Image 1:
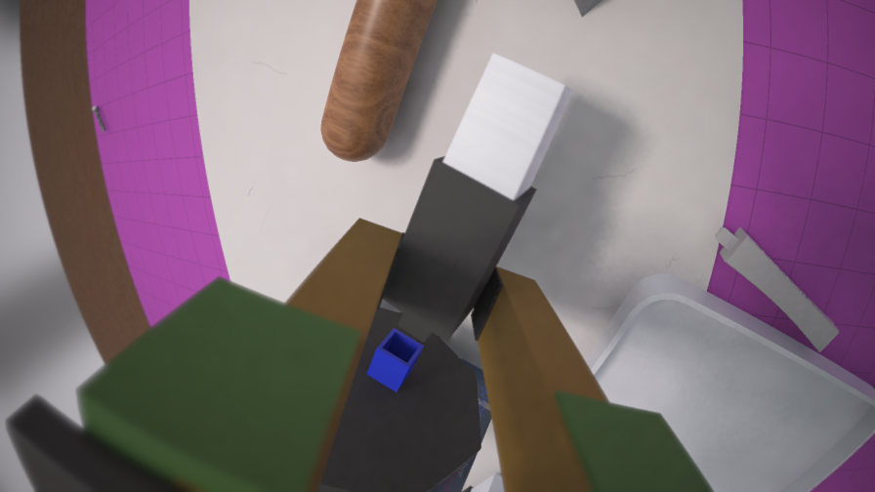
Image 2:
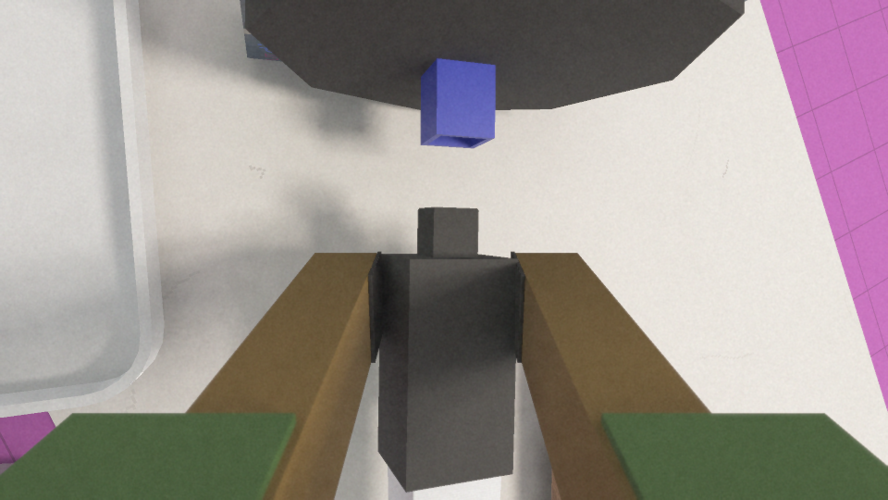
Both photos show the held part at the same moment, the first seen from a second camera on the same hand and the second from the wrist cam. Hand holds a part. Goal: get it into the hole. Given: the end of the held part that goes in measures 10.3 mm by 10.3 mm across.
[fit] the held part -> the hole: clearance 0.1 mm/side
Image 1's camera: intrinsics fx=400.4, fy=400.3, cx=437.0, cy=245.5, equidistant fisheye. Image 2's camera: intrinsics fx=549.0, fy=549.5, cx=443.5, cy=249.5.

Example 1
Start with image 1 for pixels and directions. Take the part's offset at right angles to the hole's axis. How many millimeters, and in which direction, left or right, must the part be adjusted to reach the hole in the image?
2.4 mm, left
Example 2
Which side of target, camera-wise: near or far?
Near.
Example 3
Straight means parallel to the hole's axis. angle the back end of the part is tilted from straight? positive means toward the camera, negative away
-2°
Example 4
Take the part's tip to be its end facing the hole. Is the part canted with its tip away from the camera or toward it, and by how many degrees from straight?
Tip toward the camera, 2°
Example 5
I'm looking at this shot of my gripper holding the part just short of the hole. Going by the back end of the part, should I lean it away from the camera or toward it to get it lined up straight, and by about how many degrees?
Toward the camera, 2°
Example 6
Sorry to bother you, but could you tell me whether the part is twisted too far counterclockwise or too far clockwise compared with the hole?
Clockwise
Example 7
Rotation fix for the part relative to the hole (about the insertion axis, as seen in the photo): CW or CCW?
CCW
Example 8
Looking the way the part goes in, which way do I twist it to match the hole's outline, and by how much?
Counterclockwise, 5°
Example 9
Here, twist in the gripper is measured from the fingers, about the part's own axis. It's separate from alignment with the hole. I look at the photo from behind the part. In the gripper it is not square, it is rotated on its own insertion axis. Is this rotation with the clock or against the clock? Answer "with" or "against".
with
